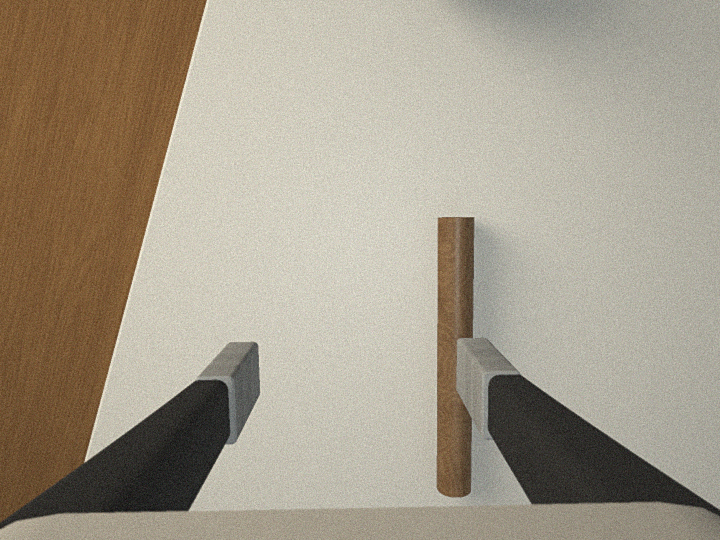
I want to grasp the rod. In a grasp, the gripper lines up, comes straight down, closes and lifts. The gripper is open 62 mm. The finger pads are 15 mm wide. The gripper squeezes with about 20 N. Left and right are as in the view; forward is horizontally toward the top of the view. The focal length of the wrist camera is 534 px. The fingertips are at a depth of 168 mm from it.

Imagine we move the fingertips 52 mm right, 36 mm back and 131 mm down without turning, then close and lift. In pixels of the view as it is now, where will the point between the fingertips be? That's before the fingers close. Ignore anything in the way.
(449, 358)

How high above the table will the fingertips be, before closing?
9 mm

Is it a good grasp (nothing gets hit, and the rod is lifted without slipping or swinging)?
Yes
